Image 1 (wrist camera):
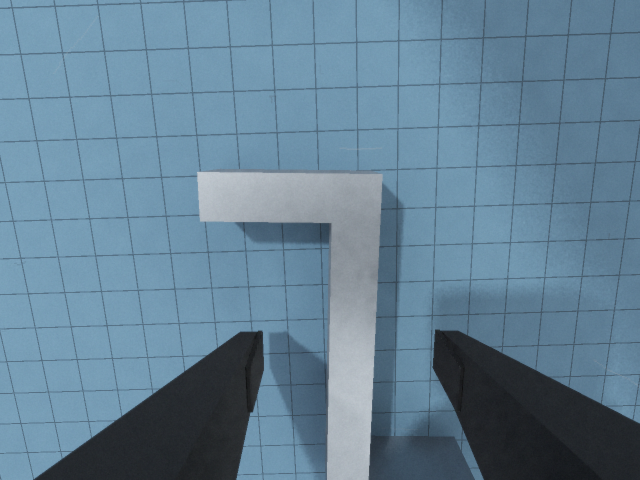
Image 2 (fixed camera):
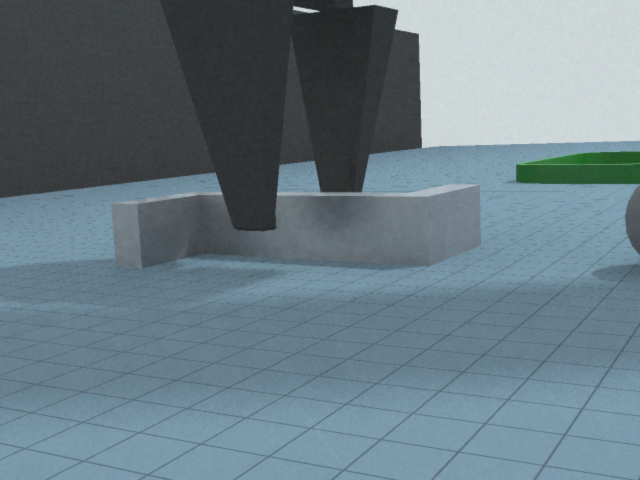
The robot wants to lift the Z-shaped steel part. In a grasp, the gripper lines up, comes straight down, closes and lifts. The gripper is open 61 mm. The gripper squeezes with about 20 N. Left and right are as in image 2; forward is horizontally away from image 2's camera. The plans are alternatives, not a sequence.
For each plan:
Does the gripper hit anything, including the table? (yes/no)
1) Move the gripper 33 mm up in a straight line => no
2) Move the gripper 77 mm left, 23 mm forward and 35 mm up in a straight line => no
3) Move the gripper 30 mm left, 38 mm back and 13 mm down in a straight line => yes
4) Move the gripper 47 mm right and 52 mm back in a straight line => yes
